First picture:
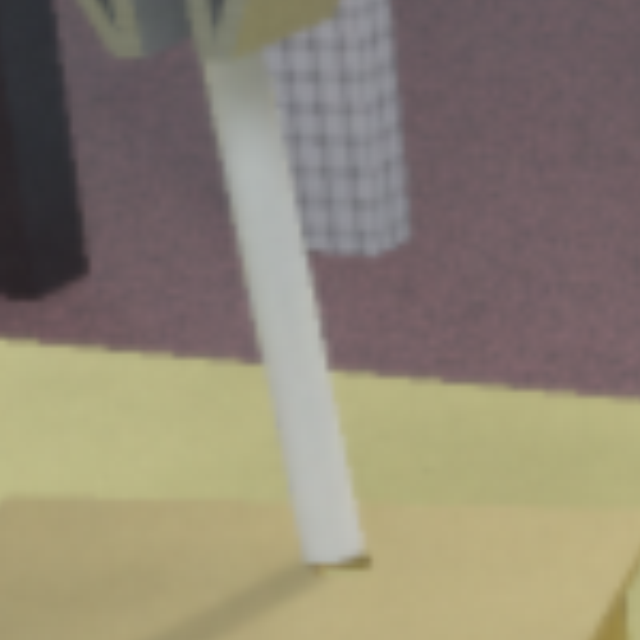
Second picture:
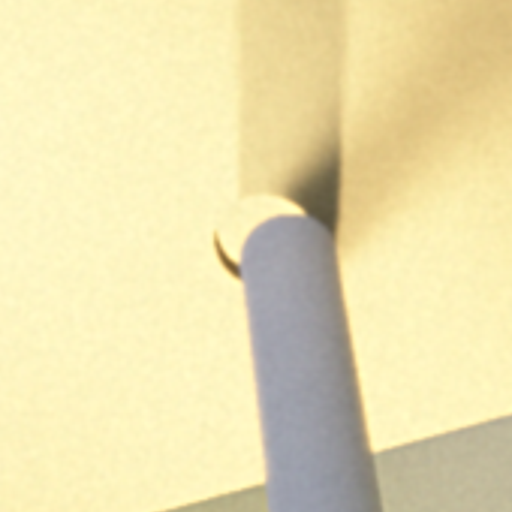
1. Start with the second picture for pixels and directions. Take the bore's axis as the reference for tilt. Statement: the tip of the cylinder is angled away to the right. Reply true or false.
false
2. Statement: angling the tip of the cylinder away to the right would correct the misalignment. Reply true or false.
true
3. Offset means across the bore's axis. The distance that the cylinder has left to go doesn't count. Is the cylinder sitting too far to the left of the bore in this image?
No
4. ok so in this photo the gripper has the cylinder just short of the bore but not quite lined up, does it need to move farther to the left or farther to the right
farther to the left
